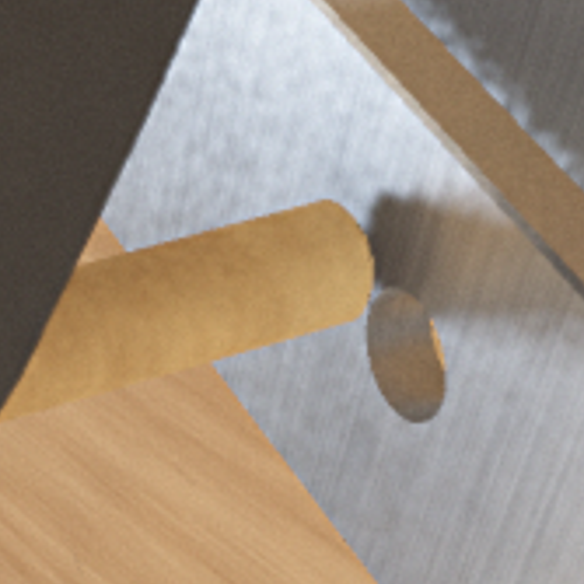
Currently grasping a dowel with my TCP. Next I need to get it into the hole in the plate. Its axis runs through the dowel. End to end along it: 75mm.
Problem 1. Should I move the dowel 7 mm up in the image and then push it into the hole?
Not yet. That move goes the wrong way. Move the dowel 7 mm down in the image. Then slide it straight in.

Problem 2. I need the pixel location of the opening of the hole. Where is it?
(404, 356)

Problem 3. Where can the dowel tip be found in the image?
(342, 259)

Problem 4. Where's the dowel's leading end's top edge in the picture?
(328, 205)

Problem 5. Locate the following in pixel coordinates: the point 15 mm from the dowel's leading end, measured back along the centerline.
(121, 320)

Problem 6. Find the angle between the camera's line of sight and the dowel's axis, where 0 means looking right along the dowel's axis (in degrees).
60°

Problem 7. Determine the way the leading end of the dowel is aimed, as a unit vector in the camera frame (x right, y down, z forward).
[0.91, -0.30, 0.29]

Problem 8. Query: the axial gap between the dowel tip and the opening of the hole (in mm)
2 mm

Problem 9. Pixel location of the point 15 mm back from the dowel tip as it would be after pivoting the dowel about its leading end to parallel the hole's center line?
(122, 322)

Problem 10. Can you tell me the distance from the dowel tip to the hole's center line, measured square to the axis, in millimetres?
7 mm
